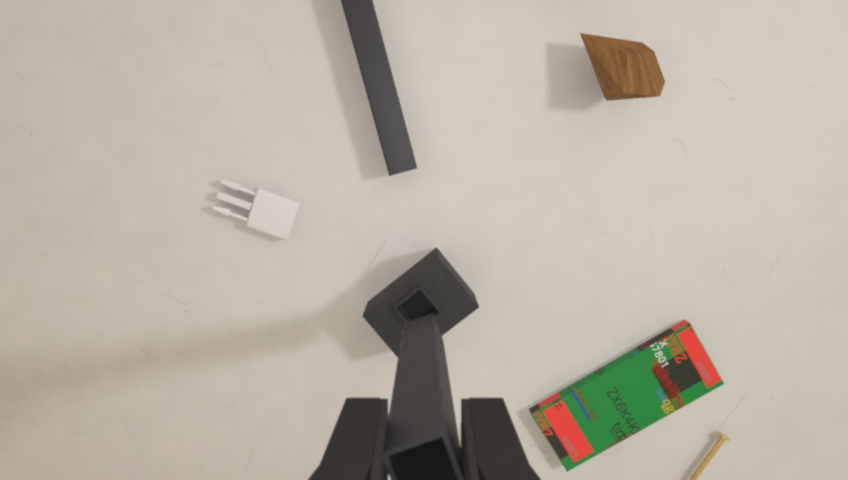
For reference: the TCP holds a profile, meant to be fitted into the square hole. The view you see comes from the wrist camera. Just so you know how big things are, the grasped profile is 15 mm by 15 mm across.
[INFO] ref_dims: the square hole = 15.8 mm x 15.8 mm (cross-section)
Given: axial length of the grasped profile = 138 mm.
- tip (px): (423, 333)
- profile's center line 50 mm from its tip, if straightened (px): (423, 375)
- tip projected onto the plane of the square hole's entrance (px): (423, 315)
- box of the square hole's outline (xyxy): [395, 289, 439, 331]
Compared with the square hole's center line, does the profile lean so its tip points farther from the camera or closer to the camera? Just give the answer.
farther
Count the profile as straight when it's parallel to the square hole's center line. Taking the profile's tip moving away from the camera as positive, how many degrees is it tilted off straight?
6°
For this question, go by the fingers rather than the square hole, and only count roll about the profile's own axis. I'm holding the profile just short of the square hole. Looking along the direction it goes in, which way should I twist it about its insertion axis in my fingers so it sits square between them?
Clockwise
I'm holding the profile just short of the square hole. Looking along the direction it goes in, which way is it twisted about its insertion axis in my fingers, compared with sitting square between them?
Counterclockwise
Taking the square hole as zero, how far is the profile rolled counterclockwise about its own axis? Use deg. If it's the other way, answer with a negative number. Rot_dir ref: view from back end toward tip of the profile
-19
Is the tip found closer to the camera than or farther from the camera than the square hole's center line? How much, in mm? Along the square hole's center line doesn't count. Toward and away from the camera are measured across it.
farther, 3 mm
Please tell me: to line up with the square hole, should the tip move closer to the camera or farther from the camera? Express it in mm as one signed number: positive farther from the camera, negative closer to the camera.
-3
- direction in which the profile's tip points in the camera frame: [0.00, -0.06, 1.00]
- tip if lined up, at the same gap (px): (417, 327)
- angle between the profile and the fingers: 11°
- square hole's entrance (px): (417, 310)
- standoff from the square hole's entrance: 27 mm
